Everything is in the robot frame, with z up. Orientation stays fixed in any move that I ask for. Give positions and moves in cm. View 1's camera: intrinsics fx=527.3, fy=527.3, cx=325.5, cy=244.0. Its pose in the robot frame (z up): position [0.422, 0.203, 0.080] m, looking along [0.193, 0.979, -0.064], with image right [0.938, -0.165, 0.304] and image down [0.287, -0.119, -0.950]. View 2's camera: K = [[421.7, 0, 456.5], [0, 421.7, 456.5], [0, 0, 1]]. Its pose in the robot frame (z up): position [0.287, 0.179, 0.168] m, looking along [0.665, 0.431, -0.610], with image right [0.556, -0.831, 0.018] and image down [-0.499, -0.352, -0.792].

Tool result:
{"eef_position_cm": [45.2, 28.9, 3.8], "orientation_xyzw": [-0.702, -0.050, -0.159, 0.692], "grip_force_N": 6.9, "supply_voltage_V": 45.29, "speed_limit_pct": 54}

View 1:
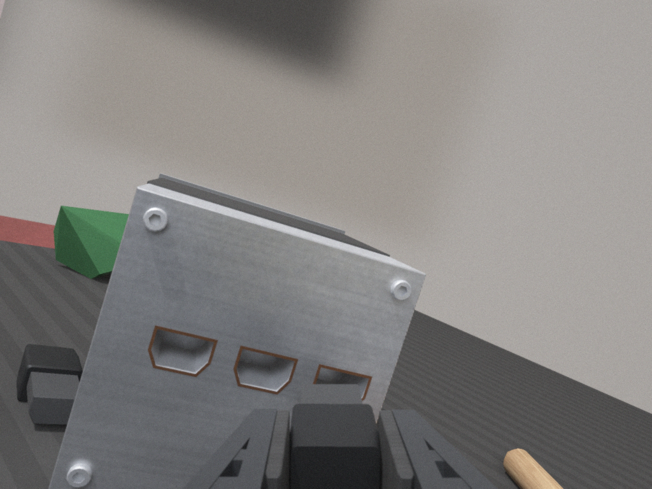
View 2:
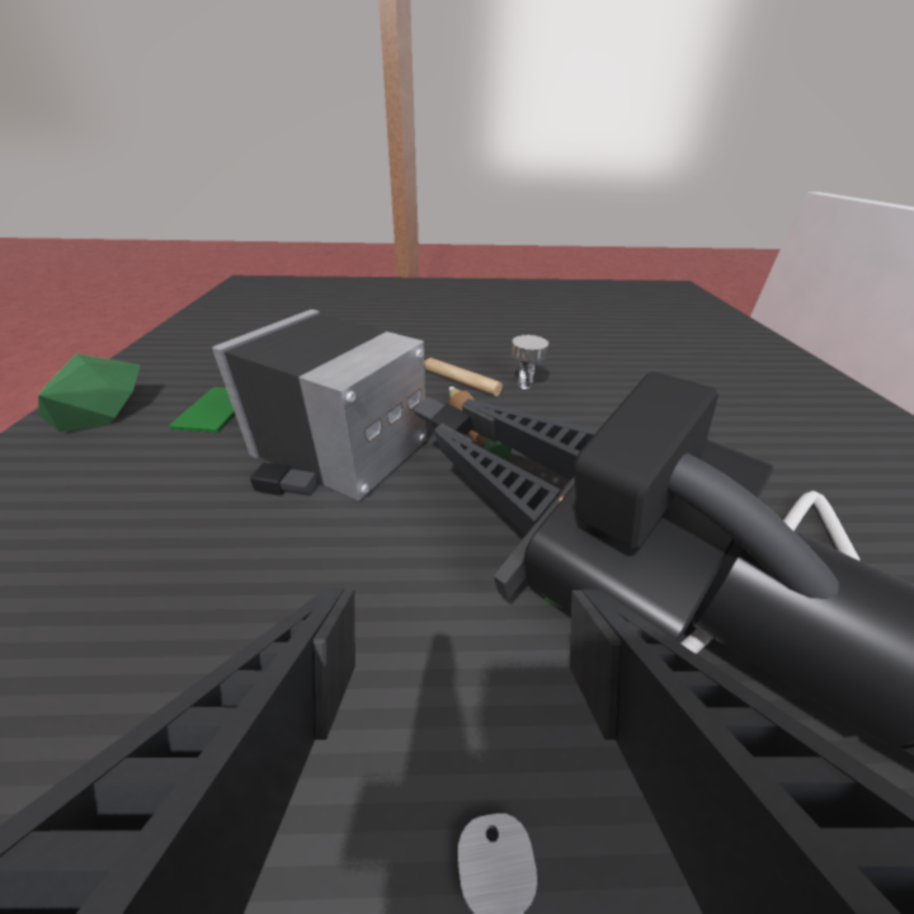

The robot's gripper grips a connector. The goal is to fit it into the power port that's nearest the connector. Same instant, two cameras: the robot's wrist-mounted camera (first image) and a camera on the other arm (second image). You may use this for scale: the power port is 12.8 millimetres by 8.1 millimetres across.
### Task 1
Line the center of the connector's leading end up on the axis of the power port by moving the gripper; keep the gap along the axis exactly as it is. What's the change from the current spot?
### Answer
[0.5, 0.0, 0.0]
